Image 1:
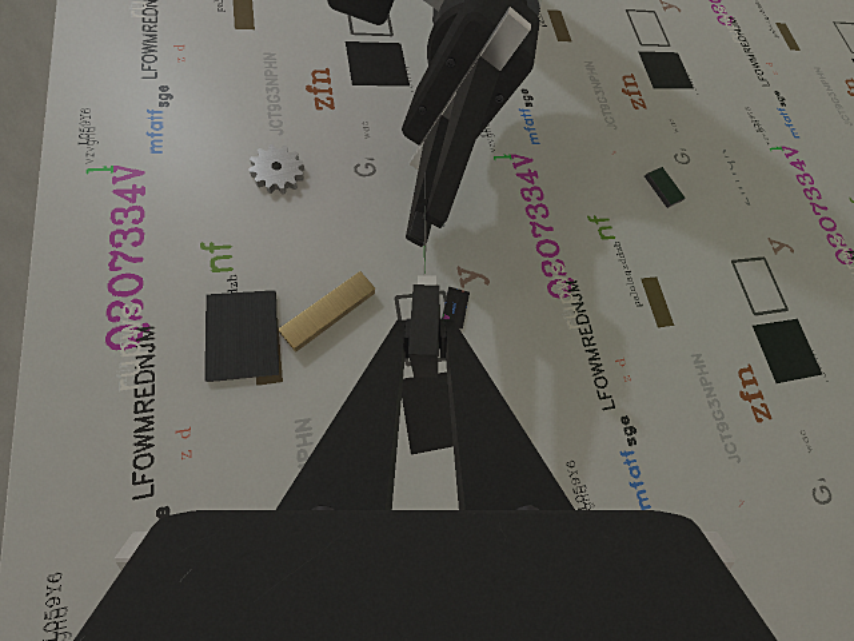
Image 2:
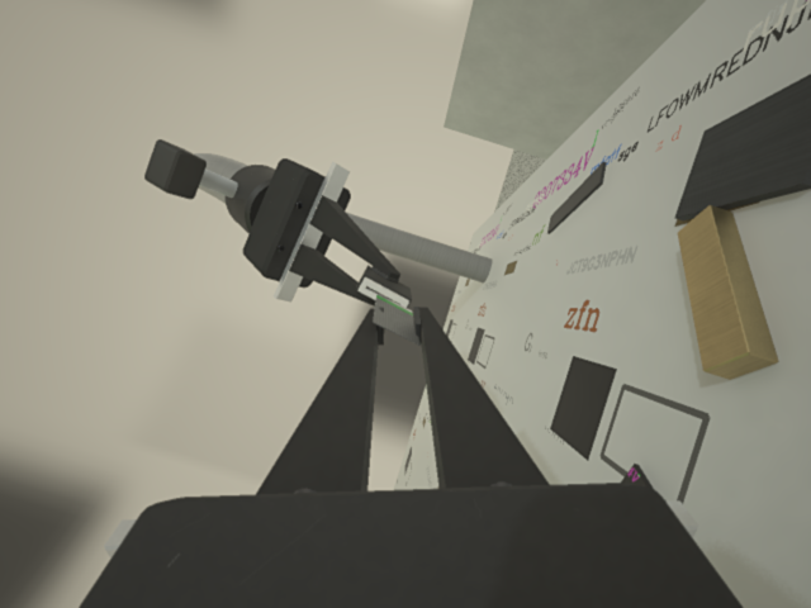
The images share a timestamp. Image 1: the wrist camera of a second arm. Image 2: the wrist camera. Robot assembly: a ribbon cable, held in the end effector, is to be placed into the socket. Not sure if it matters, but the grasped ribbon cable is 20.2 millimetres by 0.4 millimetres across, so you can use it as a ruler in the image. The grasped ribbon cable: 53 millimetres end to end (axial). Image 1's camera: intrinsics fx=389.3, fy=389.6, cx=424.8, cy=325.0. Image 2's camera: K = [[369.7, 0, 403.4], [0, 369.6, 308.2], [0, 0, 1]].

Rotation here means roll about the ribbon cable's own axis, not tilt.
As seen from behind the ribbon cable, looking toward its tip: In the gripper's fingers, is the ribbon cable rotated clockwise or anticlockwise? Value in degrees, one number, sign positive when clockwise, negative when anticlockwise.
30
